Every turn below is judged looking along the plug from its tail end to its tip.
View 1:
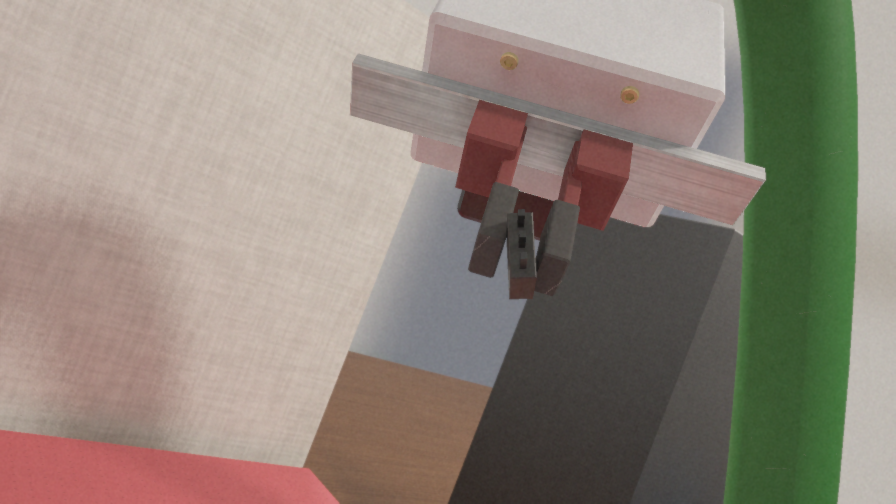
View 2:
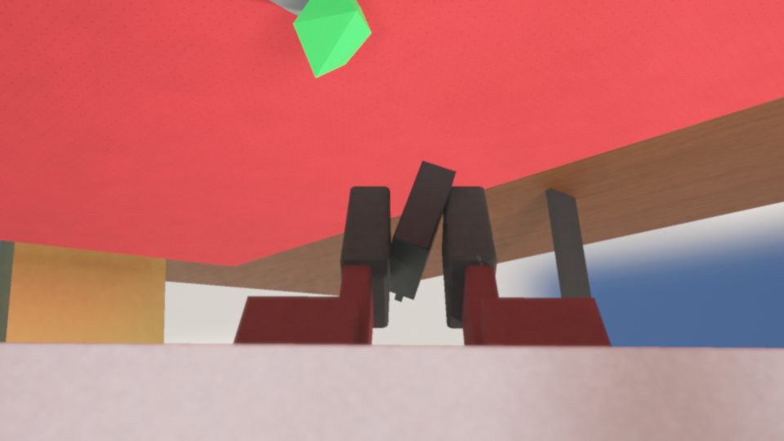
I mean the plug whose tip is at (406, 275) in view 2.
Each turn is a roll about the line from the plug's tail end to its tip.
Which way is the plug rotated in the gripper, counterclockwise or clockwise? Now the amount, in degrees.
18° clockwise

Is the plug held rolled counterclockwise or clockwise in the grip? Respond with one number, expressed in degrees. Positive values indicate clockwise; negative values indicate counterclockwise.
18

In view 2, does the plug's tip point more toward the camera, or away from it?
away
